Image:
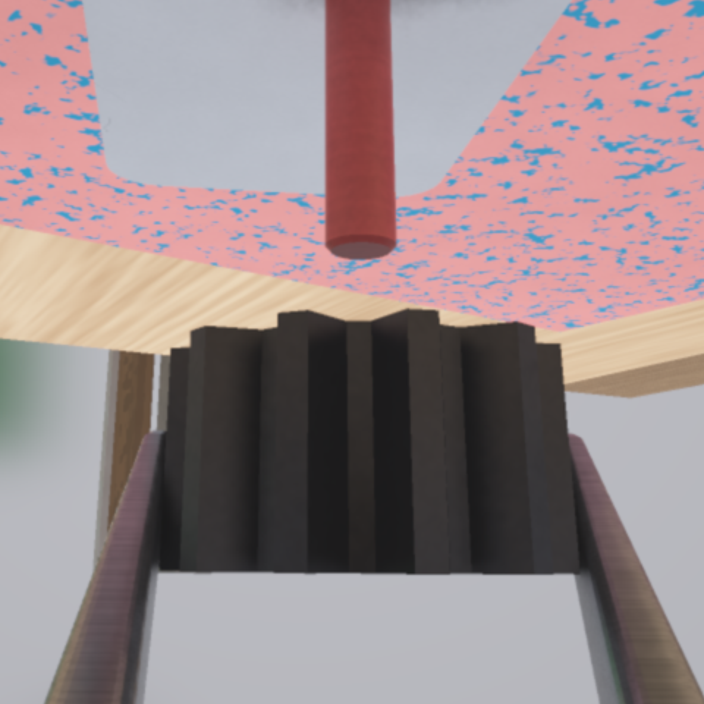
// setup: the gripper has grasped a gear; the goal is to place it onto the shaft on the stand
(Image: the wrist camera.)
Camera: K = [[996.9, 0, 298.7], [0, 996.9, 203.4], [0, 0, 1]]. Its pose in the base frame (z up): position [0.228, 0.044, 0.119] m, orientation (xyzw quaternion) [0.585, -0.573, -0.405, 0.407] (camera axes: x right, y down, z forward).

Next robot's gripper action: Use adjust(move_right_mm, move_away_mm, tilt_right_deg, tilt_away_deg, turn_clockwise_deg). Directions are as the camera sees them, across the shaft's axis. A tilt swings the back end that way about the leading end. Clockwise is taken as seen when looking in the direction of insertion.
adjust(-0.1, 0.0, 0, 0, 0)
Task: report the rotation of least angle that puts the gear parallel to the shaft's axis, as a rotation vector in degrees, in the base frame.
[0, 0, 0]
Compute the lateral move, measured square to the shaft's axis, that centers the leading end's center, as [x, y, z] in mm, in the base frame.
[0.0, 0.1, 0.0]
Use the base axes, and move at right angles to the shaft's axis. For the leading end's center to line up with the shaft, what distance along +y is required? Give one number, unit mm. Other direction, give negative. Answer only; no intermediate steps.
0.1
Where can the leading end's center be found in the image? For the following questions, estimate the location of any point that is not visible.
x=363, y=354
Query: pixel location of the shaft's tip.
x=360, y=251
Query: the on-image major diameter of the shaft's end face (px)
60
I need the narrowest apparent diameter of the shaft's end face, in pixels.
18
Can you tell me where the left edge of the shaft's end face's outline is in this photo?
x=331, y=251
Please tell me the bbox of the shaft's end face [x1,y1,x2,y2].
[331, 242, 390, 259]
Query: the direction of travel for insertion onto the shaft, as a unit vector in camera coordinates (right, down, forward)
[0.01, -0.94, 0.34]
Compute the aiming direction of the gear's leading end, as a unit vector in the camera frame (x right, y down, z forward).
[0.01, -0.94, 0.34]
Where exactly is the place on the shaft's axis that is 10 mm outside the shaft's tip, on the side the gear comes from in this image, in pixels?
x=362, y=343
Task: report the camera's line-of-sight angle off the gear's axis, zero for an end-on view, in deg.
78.7
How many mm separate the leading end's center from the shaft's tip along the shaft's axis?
11.1 mm
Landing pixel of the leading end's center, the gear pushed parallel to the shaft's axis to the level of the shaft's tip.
x=362, y=251
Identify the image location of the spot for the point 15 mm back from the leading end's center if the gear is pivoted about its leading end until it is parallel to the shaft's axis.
x=365, y=504
